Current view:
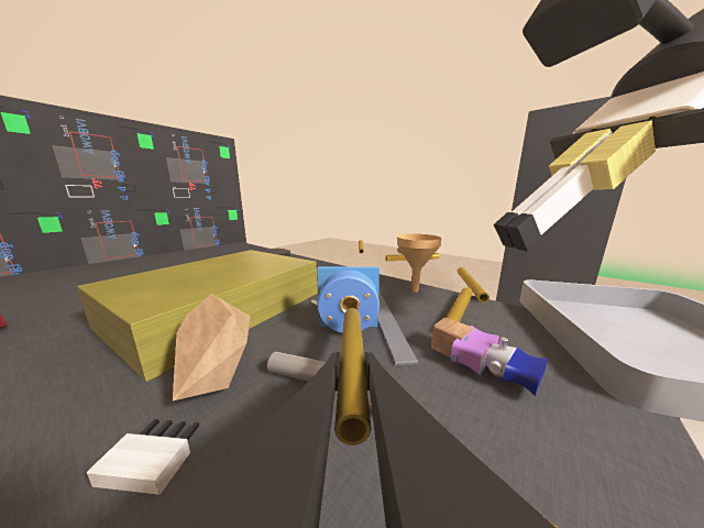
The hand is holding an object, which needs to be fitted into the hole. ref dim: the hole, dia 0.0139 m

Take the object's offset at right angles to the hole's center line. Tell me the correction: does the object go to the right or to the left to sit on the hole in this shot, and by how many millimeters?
To the left, 1.9 millimeters
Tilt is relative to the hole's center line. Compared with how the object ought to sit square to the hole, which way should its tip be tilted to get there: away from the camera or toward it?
Toward it
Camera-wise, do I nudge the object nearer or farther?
nearer
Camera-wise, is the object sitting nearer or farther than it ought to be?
farther
